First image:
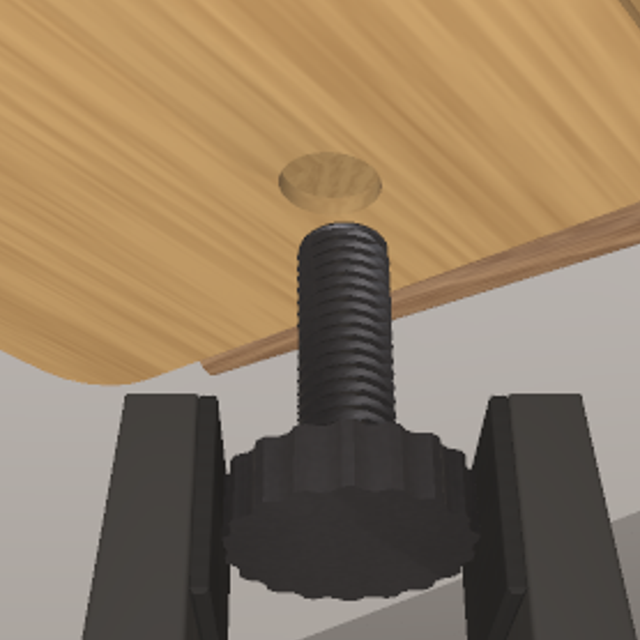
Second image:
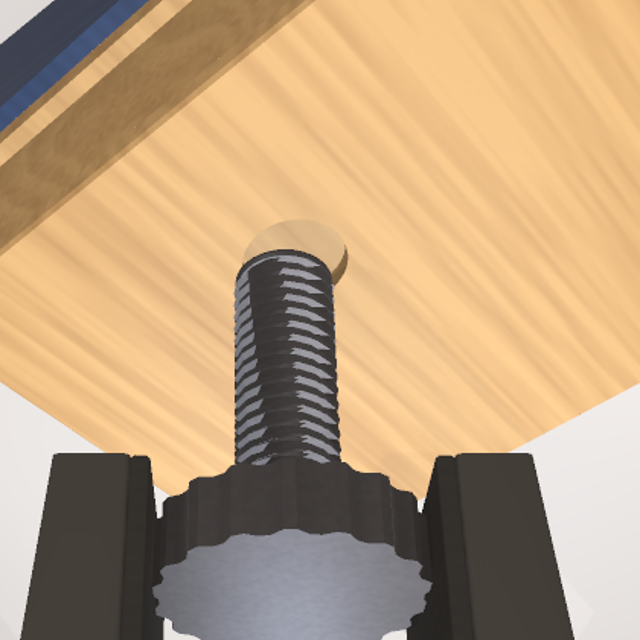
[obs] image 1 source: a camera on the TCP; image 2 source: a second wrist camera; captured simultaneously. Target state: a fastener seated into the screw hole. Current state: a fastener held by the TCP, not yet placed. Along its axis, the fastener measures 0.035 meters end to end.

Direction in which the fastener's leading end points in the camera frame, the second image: [0.00, -0.87, 0.49]
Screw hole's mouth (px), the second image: [295, 262]
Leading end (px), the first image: [343, 250]
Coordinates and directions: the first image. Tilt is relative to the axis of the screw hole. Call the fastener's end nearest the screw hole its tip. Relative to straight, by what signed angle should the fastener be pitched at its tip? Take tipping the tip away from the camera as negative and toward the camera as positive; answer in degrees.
+8°
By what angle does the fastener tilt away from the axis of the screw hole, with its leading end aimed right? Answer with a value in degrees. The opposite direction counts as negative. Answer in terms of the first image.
-3
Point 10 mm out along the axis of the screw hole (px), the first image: [324, 265]
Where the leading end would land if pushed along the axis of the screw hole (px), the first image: [346, 201]
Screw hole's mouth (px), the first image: [330, 185]
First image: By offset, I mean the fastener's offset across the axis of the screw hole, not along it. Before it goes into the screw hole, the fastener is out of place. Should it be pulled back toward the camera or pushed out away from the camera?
Pulled back
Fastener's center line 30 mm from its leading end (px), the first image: [348, 497]
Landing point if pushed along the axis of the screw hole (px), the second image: [278, 240]
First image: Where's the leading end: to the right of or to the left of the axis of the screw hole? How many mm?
Right, 1.8 mm
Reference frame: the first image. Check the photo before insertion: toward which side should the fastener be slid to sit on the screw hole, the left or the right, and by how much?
The left, 1.8 mm
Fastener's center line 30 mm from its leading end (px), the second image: [289, 543]
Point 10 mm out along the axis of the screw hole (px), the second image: [304, 328]
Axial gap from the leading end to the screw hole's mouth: 6.2 mm
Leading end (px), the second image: [283, 281]
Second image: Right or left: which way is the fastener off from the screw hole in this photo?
It's off to the left.
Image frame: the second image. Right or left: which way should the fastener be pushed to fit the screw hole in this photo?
It should be pushed to the right.
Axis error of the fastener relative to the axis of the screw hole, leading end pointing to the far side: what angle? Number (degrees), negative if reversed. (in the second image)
-7
